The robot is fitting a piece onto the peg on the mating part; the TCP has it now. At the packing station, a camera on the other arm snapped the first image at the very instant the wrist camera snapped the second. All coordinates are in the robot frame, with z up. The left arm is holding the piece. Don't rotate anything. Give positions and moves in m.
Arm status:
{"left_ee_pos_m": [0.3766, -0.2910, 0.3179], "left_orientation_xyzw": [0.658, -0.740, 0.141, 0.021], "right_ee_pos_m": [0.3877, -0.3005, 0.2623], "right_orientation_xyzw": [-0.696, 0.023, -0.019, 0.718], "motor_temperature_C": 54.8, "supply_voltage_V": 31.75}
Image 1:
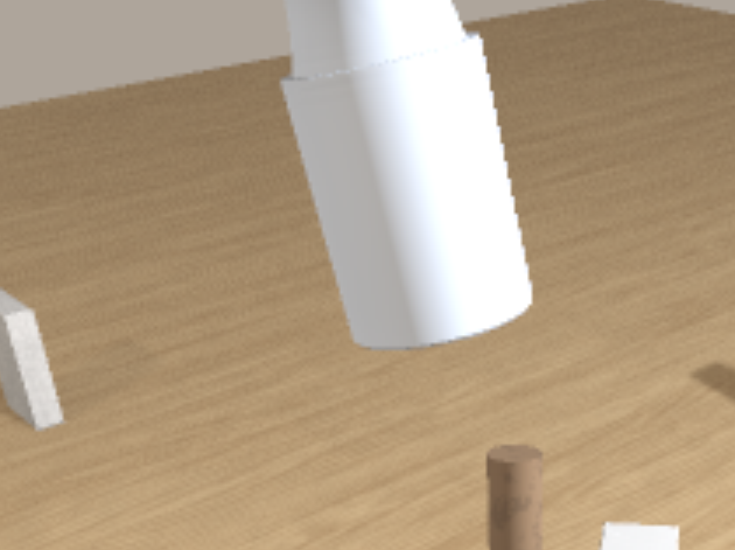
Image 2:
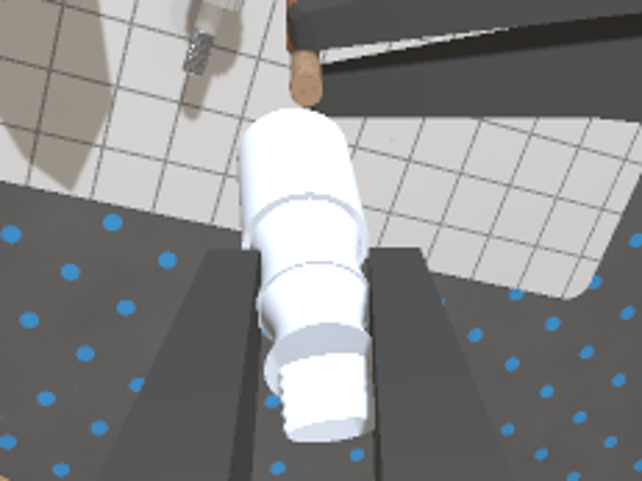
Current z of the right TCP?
0.2623
